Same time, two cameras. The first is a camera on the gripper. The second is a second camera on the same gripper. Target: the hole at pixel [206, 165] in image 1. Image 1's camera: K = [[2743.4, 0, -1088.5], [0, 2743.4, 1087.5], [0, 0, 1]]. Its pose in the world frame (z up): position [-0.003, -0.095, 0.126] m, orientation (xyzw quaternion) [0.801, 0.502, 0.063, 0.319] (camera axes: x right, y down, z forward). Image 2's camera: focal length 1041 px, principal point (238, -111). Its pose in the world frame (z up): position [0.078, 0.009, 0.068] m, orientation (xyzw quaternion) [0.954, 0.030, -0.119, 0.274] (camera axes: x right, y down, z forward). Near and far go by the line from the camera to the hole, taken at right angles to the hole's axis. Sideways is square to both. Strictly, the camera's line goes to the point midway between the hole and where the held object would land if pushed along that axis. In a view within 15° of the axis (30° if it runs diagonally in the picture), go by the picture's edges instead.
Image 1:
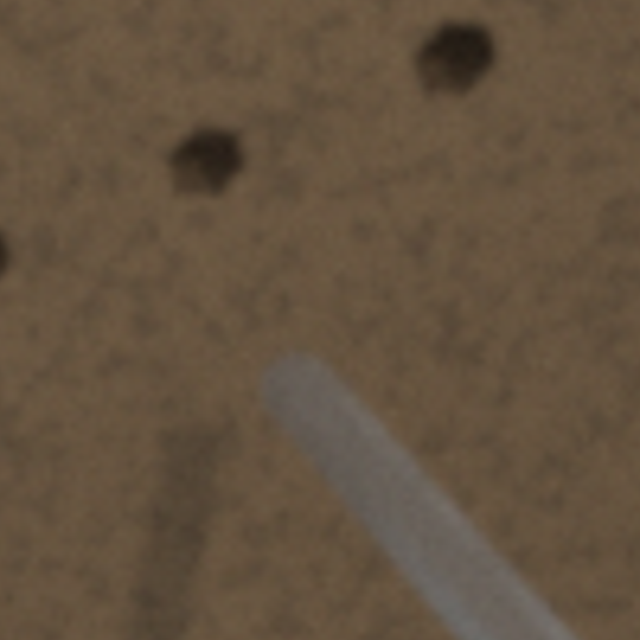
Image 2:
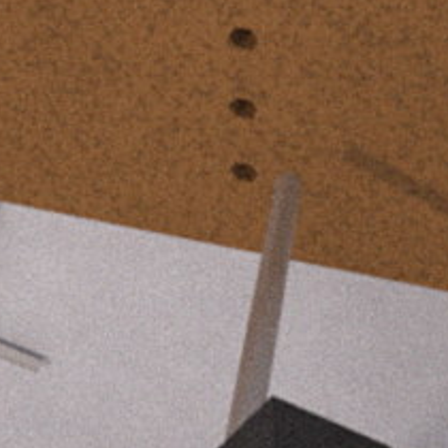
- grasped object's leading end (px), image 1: (290, 380)
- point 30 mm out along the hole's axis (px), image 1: (311, 378)
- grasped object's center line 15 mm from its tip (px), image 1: (399, 505)
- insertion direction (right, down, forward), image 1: [0.22, -0.57, 0.79]
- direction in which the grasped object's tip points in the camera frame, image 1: [0.07, -0.59, 0.80]
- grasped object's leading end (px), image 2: (289, 181)
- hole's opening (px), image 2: (243, 110)
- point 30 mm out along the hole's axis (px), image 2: (176, 302)
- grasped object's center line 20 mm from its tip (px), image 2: (266, 309)
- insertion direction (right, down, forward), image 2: [0.24, -0.52, 0.82]
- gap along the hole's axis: 11 mm
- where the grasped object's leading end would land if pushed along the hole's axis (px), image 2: (306, 120)
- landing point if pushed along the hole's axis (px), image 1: (255, 306)
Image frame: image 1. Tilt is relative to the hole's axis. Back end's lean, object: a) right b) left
a
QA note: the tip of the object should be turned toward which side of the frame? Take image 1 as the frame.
Right
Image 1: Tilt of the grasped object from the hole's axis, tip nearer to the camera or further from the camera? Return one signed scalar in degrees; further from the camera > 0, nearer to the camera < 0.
-5.4
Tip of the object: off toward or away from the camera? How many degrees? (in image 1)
Toward, 5.4°
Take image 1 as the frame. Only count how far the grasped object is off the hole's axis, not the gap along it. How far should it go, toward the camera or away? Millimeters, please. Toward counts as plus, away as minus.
+8 mm
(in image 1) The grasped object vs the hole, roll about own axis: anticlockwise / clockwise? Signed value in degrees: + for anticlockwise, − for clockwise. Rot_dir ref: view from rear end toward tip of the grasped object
-18.3
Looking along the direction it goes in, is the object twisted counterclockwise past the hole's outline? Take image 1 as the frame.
No.
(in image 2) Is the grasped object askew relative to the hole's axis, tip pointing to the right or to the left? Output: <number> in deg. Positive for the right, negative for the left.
-2.9
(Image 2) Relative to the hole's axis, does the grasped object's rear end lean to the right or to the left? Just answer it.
right
